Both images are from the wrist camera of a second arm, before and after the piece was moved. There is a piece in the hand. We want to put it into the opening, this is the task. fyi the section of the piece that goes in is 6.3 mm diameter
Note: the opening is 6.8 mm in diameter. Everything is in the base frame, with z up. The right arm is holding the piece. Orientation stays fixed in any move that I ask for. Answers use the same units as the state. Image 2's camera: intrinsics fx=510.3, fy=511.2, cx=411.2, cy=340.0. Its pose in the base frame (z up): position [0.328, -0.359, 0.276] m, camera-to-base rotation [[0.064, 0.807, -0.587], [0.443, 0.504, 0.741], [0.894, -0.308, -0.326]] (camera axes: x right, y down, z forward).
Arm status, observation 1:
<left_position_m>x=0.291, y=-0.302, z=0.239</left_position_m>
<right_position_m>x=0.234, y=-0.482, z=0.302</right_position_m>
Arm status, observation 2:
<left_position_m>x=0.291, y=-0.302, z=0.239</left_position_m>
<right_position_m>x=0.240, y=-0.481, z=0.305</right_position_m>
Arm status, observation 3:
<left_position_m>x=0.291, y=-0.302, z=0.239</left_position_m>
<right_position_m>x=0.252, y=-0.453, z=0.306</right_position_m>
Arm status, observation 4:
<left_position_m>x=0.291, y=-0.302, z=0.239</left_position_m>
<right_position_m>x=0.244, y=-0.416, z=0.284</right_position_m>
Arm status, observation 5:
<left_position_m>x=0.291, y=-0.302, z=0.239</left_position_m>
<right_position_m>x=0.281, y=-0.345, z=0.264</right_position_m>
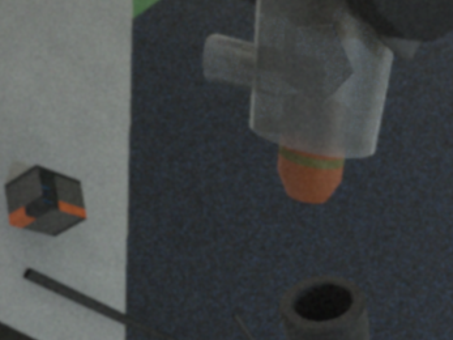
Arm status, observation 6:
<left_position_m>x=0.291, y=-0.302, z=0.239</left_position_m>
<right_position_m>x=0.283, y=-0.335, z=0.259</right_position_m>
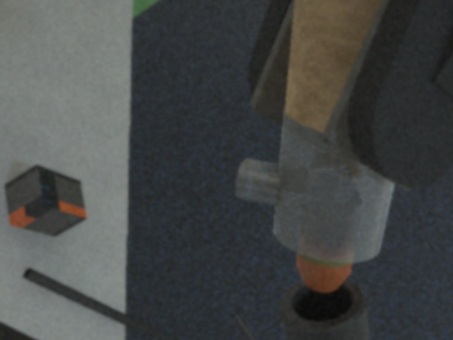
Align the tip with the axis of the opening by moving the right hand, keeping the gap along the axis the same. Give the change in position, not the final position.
x=0.002, y=0.000, z=0.000
